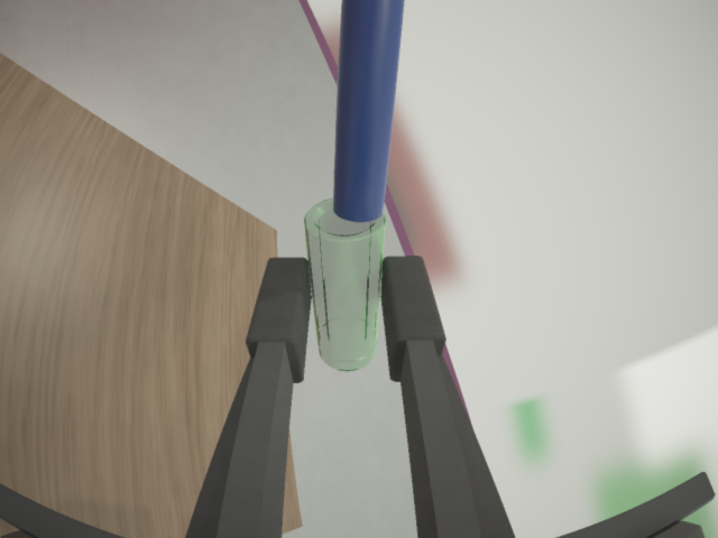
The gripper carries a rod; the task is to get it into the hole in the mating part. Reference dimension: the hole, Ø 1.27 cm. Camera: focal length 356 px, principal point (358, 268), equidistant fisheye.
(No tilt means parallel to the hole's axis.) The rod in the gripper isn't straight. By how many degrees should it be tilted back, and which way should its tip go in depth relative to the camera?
2°, tip away from the camera
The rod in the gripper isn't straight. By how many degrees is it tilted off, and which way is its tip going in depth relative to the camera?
2°, tip toward the camera
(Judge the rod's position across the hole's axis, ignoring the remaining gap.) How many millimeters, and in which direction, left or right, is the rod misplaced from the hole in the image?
3 mm, right
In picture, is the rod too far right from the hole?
Yes
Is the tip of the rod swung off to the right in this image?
No.
